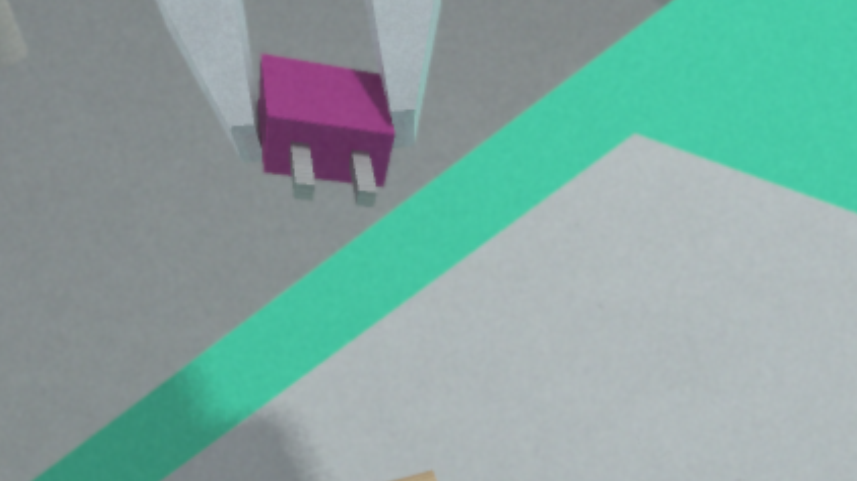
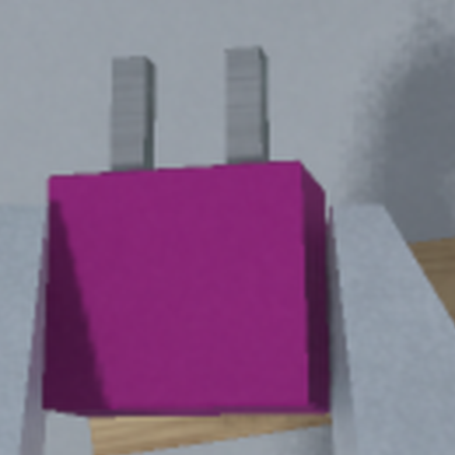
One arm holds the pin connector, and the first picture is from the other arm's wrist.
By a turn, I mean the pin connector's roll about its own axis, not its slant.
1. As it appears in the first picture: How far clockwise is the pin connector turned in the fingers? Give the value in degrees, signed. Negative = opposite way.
15.2
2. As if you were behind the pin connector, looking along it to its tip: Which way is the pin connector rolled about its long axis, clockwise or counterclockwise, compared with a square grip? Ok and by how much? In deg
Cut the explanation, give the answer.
Counterclockwise, 15.2°
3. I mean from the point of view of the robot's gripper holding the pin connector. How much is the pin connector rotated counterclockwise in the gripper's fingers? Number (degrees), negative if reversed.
15.2
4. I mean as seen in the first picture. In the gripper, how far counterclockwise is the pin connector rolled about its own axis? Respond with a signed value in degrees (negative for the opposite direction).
-15.2
